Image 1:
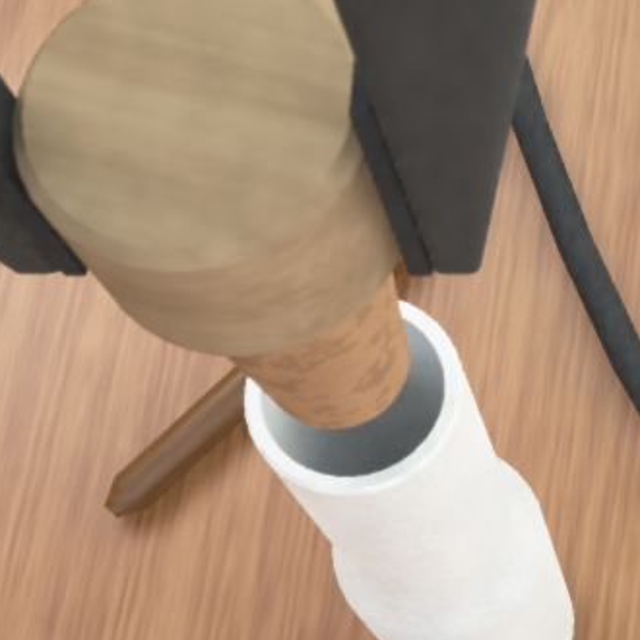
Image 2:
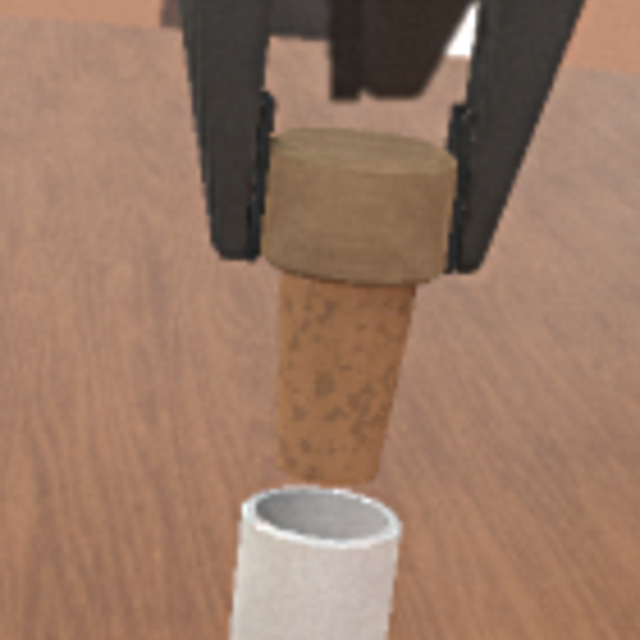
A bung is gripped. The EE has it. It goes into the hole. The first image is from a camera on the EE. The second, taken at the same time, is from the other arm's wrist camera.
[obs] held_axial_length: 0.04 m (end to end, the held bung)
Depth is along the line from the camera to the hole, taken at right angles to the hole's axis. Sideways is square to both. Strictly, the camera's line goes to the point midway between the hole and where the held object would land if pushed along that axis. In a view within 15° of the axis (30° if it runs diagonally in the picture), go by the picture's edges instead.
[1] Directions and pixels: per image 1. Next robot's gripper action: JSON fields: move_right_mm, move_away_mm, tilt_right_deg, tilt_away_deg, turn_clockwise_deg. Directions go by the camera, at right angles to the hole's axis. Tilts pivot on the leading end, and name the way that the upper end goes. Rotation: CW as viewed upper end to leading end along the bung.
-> {"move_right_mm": 0.0, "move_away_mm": -0.1, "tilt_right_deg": 0, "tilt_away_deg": 0, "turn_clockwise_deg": 0}
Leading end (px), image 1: (337, 362)
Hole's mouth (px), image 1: (353, 390)
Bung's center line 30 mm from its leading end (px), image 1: (236, 183)
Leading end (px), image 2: (327, 467)
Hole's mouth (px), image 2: (321, 514)
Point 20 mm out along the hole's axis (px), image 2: (339, 358)
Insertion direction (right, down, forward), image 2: [-0.12, 0.95, 0.30]
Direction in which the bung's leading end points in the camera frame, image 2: [-0.12, 0.95, 0.30]
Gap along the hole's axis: 6.1 mm
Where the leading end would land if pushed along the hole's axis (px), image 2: (321, 514)
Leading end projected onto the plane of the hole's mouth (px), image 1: (353, 389)
